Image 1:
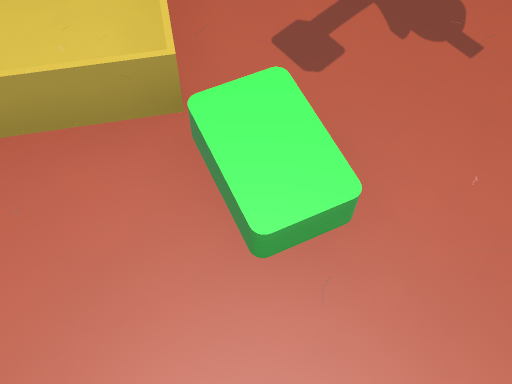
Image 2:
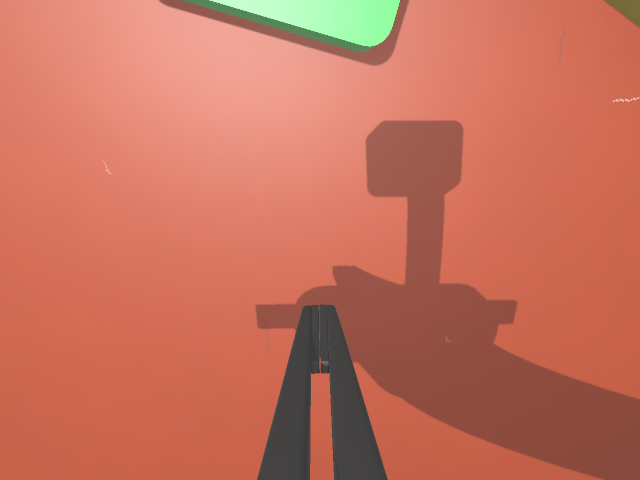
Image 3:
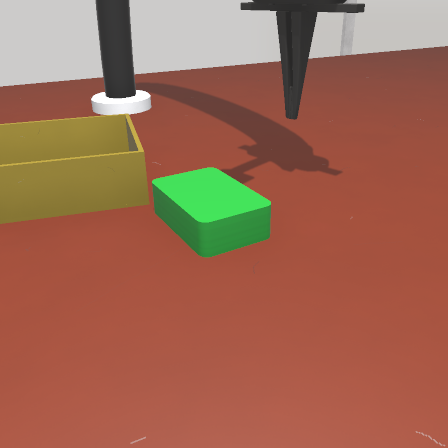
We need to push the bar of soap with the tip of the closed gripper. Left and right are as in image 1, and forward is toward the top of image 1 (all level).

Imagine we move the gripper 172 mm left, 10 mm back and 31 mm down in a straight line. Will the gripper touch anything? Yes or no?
Yes
